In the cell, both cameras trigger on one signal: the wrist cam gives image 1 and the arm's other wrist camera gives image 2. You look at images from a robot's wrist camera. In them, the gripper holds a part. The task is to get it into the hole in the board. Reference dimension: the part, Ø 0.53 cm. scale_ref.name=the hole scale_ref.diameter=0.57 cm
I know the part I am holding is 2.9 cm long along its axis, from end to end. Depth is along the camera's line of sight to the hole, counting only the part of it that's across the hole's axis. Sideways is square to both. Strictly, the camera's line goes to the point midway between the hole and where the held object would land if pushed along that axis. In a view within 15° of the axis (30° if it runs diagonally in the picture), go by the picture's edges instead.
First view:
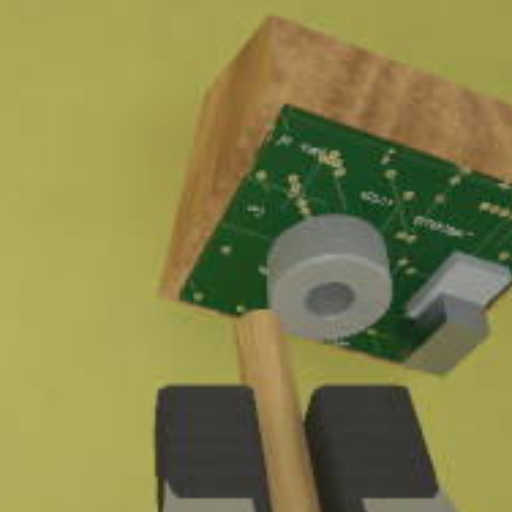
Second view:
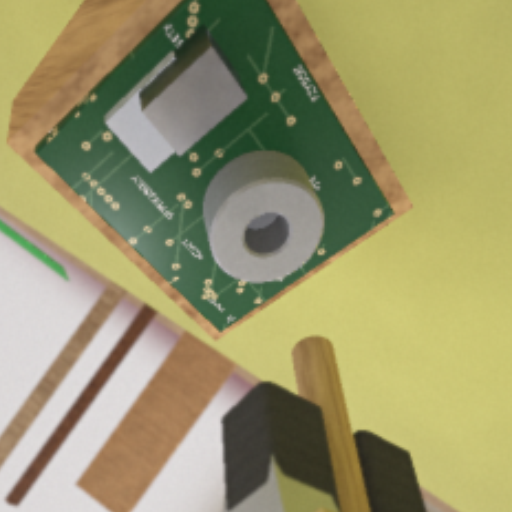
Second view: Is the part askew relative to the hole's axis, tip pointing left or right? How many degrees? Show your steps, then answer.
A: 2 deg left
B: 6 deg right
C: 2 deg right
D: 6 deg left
Tip at (312, 349)
20 mm back along its center line: (336, 475)
If it were straight, that would be at (355, 473)
The difference has a component of 18.9 px left
At about 9.53 px/mm, that's 18.9 / 9.53 = 2.0 mm
Its rear end leans asin(2.0 / 20) = 6° that way, so its tip points right
Answer: B
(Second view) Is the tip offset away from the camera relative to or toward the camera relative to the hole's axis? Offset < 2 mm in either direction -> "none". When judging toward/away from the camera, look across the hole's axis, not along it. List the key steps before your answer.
The second view: tip at (312, 349), hole at (267, 235)
The first view: tip at (257, 325), hole at (329, 302)
Let g be the gap along the axis, d the offset away from the second view's camera, and s the offset to the right in the second view
s ≈ 0.6 mm
In the second view it looks 15.0 mm out along the axis: 0.57 g + 0.82 d - 0.01 s = 15.0
In the first view it looks 1.2 mm out along the axis: 0.72 g - 0.54 d + 0.43 s = 1.2
Solving: g = 9.9 mm, d = 11.4 mm
Answer: away
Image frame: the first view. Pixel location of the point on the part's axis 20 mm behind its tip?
(284, 478)
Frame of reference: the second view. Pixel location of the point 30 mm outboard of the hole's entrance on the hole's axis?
(327, 411)
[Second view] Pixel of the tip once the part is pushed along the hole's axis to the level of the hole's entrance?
(295, 301)
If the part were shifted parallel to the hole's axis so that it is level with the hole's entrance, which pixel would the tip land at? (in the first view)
(254, 260)
